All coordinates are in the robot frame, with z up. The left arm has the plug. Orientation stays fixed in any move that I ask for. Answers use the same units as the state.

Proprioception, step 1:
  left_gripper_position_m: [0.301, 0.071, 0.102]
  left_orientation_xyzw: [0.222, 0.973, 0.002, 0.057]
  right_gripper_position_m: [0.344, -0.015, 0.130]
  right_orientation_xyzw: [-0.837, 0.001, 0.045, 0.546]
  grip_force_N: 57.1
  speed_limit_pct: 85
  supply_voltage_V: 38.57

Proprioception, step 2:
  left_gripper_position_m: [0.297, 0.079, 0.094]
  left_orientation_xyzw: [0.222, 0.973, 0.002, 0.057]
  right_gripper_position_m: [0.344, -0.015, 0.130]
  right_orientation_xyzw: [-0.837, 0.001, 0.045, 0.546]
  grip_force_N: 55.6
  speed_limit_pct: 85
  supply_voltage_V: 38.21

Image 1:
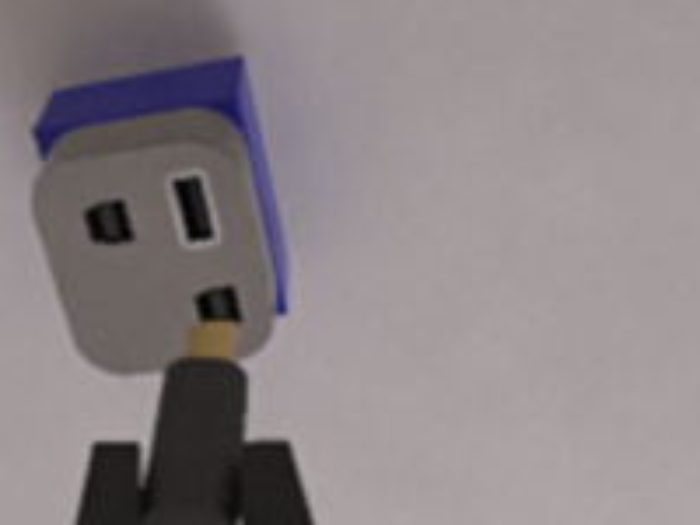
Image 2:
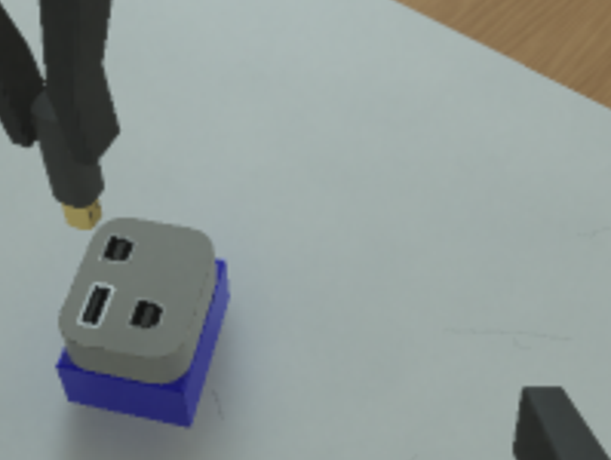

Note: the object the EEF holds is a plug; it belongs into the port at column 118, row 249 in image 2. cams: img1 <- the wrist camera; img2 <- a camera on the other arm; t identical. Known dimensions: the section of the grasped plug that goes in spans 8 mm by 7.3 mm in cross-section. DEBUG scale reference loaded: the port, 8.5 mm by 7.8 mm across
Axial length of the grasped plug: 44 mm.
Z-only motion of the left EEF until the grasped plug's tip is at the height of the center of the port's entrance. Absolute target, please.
[0.297, 0.079, 0.069]
